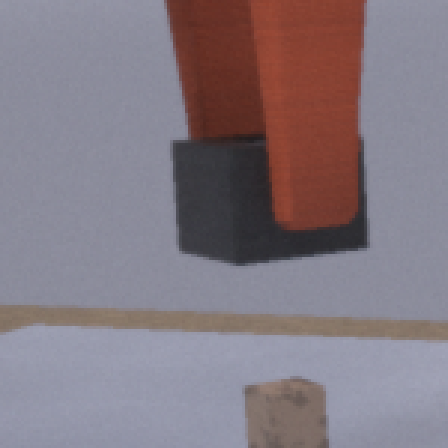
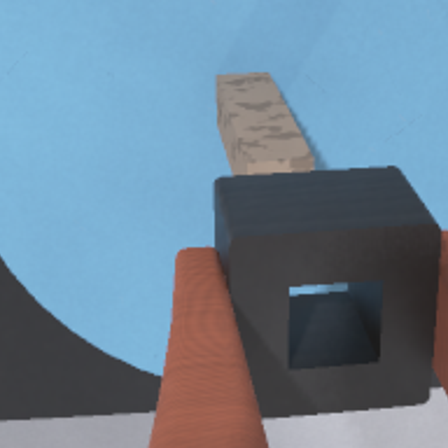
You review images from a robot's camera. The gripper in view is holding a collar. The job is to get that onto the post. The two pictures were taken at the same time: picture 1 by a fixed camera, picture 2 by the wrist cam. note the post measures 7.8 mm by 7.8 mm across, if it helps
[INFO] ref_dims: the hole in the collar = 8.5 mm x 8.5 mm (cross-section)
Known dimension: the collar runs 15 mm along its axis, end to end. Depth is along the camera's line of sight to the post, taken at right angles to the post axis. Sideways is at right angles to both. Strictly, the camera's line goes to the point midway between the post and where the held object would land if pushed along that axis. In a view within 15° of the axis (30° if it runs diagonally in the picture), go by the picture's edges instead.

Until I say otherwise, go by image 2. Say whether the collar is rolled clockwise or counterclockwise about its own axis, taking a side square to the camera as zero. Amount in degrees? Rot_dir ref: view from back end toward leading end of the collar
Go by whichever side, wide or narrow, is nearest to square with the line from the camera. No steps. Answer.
Clockwise, 20°
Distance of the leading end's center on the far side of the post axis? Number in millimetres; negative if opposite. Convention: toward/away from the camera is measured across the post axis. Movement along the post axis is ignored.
-0.2
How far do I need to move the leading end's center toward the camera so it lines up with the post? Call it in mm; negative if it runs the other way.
-0.2
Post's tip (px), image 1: x=283, y=386
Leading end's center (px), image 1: x=273, y=250
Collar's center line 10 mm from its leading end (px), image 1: x=268, y=173
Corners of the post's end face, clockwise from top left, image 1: x=243, y=386, x=297, y=377, x=324, y=386, x=269, y=395
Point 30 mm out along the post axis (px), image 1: x=269, y=157
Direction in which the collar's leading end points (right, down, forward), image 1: [0.04, 0.99, 0.12]
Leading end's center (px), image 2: x=307, y=256
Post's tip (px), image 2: x=280, y=192
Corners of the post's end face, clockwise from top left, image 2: x=246, y=162, x=314, y=158, x=313, y=220, x=248, y=225
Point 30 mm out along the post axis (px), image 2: x=330, y=314
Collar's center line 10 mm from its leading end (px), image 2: x=326, y=302
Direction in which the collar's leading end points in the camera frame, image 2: [-0.07, -0.37, 0.93]
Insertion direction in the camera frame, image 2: [-0.07, -0.37, 0.93]
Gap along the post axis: 18.0 mm
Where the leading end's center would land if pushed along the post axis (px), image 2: x=281, y=190
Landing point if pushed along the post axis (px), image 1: x=282, y=386
